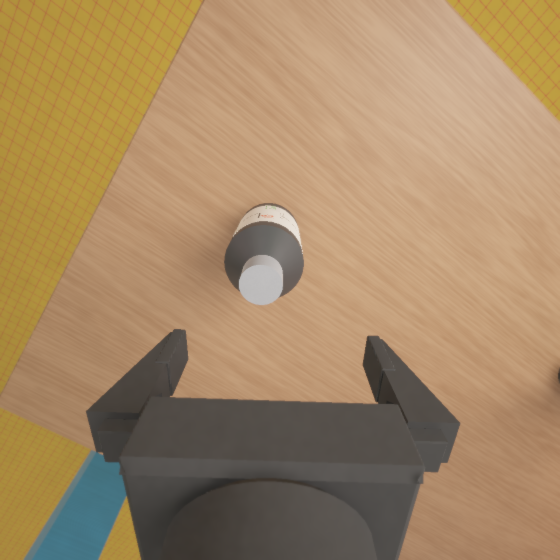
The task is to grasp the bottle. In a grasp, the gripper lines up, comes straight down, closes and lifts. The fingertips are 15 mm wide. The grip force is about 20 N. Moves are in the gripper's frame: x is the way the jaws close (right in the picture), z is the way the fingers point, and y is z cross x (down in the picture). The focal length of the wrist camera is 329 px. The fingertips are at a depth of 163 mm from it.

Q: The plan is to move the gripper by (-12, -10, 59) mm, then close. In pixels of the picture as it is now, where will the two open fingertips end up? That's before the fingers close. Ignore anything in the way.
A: (192, 278) and (328, 283)

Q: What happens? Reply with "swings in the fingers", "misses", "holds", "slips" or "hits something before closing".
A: holds
